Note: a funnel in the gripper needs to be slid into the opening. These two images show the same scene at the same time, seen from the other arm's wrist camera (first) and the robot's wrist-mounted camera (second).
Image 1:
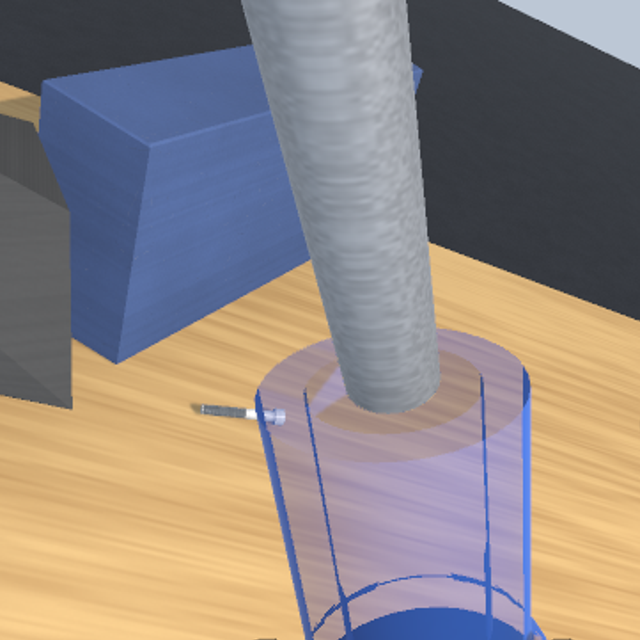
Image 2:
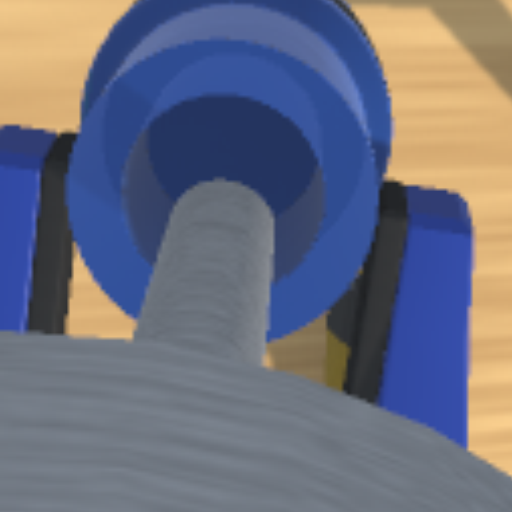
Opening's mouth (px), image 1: (394, 386)
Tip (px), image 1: (393, 380)
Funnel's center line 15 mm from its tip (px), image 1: (357, 182)
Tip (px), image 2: (222, 229)
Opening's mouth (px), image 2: (222, 197)
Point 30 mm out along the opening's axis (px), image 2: (202, 300)
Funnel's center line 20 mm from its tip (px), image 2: (193, 376)
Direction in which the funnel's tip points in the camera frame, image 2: [0.02, -0.50, 0.86]
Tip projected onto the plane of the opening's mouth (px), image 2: (222, 225)
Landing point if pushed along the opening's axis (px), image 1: (394, 398)

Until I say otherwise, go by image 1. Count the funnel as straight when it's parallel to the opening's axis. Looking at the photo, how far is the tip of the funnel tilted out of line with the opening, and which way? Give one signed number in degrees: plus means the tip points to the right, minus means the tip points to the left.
3°

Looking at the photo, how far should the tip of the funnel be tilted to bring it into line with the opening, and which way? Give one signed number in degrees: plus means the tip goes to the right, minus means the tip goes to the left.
-3°

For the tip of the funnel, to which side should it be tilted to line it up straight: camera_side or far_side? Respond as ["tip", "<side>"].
["tip", "camera_side"]

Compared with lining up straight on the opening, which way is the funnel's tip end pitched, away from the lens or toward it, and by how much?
Away from the lens, 13°

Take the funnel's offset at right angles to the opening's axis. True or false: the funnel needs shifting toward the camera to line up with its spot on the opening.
False

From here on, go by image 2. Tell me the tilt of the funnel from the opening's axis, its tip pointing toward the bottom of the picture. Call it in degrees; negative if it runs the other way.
-13

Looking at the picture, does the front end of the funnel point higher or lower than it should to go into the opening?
higher
